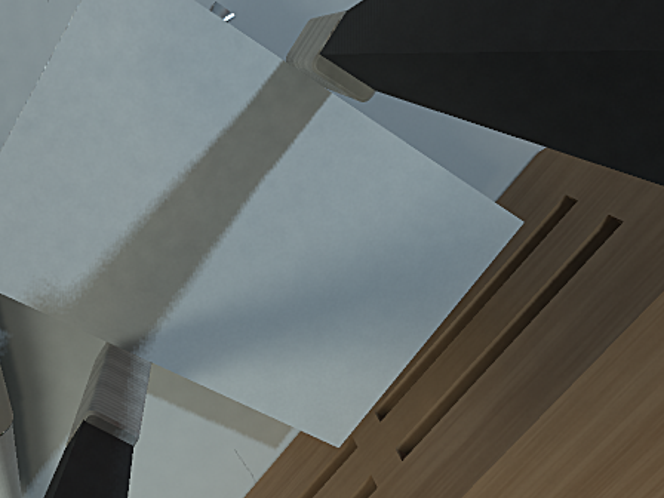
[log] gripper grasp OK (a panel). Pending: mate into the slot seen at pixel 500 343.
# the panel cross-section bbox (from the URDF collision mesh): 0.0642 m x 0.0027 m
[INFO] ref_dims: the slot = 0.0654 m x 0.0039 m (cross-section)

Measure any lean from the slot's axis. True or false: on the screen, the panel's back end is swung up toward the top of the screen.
False
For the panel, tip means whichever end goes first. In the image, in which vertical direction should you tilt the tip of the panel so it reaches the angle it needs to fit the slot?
Down
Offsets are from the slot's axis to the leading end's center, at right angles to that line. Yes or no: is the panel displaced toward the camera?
No
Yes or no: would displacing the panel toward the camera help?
Yes
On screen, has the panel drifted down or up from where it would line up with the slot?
Down
